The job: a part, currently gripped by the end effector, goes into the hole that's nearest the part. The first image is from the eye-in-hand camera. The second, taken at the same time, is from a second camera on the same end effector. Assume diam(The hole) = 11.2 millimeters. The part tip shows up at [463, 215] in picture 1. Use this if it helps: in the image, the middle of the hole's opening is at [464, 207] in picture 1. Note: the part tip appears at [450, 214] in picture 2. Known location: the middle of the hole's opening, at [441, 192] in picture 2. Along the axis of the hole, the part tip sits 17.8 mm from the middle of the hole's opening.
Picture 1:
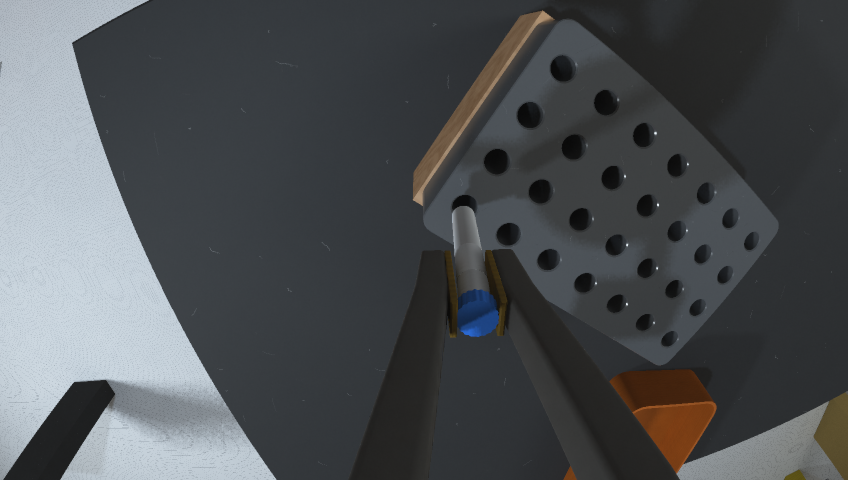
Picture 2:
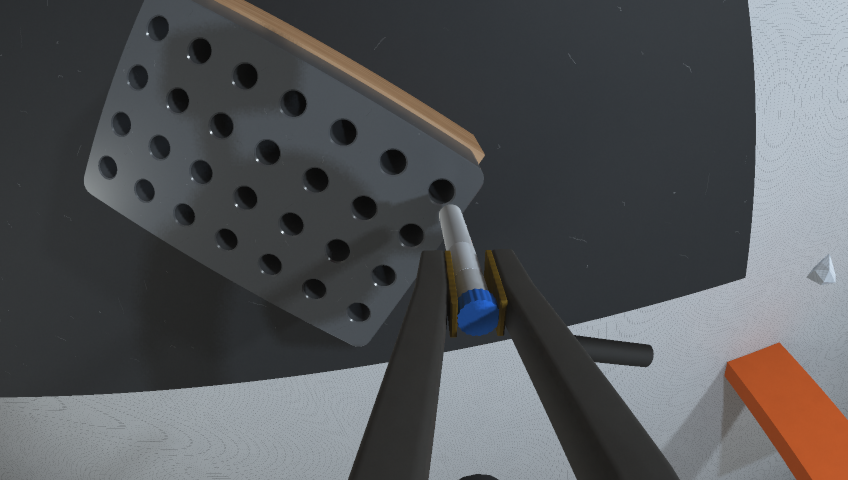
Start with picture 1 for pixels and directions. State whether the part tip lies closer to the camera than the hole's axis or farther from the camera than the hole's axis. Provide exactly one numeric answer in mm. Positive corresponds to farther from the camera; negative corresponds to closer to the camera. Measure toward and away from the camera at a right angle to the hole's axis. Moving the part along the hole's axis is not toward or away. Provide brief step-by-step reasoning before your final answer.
Picture 1: tip at [463, 215], hole at [464, 207]
Picture 2: tip at [450, 214], hole at [441, 192]
Let g be the gap along the axis, d the offset away from picture 1's camera, and s the offset to the right in picture 1
s ≈ -1.6 mm
In picture 1 it looks 2.9 mm out along the axis: 0.36 g + 0.93 d + 0.01 s = 2.9
In picture 2 it looks 9.1 mm out along the axis: 0.32 g - 0.94 d + 0.11 s = 9.1
Solving: g = 17.9 mm, d = -3.8 mm
=> -3.8

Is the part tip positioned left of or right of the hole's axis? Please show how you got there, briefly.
Tip at [463, 215], hole at [464, 207]
Gap along the axis ≈ 17.8 mm
Pushed straight in, it lands at [459, 200]
Its miss has a component of 3.7 px left
Scale that way ≈ 2.3 px/mm
Offset = 3.7 / 2.3 = 1.6 mm
=> Left
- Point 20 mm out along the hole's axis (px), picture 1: [469, 225]
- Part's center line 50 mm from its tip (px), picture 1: [471, 277]
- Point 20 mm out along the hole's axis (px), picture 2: [444, 208]
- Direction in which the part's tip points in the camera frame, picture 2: [-0.05, -0.42, 0.91]
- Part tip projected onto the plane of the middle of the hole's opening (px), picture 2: [447, 199]
